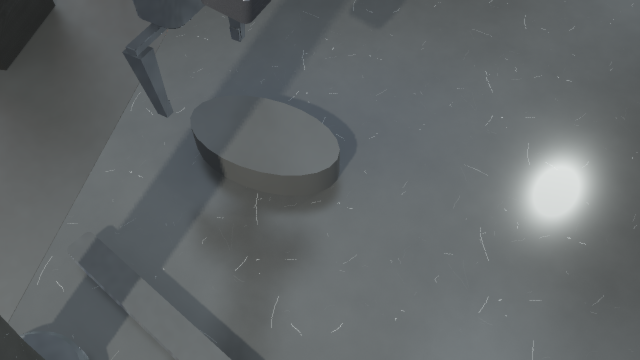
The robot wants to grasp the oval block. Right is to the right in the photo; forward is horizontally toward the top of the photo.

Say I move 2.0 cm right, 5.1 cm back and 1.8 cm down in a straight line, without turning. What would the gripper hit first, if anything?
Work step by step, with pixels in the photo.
Path of the gripper's tip: (204, 73) to (224, 130)
Height above the table: 7.6 cm to 5.8 cm
Nothing is in the way.
Answer: Nothing
